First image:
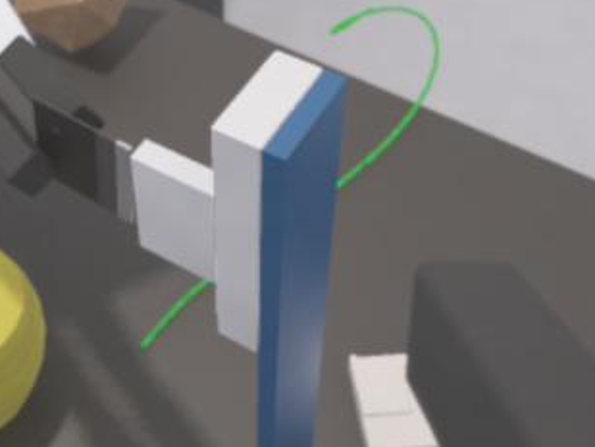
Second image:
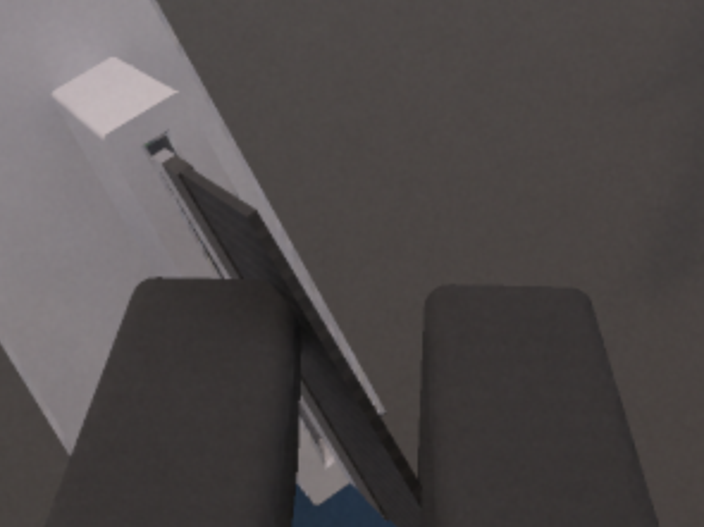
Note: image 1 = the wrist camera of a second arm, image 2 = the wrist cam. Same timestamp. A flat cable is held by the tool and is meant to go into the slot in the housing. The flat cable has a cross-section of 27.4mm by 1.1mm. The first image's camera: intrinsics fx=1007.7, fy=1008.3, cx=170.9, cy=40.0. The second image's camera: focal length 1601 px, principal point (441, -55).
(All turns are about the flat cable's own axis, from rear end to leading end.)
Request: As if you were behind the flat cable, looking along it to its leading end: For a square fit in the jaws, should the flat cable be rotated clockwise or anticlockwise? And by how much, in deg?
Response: clockwise, 33°
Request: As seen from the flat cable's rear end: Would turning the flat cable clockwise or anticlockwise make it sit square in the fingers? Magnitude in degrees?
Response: clockwise, 33°
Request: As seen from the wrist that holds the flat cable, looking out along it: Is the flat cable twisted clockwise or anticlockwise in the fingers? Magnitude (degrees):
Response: anticlockwise, 33°
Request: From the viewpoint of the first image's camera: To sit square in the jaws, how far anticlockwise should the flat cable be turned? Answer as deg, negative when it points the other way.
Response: 33
